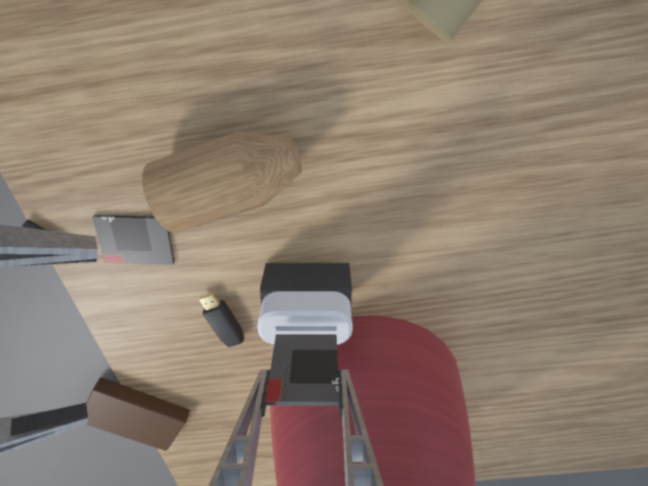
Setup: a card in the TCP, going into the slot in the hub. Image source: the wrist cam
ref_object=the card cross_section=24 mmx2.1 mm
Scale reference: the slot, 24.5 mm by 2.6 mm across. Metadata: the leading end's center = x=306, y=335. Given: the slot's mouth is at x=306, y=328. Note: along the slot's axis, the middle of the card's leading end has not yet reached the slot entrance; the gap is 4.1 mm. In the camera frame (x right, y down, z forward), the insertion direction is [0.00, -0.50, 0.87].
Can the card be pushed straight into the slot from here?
Yes. It's lined up and straight, so push it straight in.
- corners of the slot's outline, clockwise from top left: x=275, y=326, x=336, y=326, x=336, y=331, x=275, y=331
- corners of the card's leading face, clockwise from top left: x=275, y=333, x=336, y=333, x=336, y=337, x=276, y=337
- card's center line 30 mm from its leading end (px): x=302, y=398
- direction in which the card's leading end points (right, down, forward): [0.00, -0.50, 0.87]
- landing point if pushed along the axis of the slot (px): x=306, y=328
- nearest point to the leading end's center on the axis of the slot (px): x=305, y=335
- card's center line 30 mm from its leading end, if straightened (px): x=302, y=398
